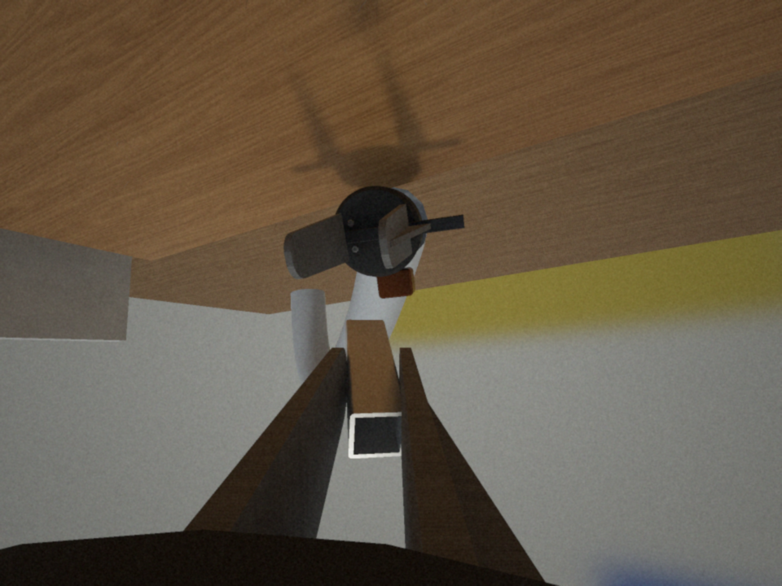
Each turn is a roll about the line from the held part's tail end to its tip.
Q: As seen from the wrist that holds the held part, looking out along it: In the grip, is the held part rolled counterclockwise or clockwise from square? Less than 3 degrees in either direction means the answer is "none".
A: clockwise

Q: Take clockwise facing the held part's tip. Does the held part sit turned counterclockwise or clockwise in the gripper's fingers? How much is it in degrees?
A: 4 degrees counterclockwise
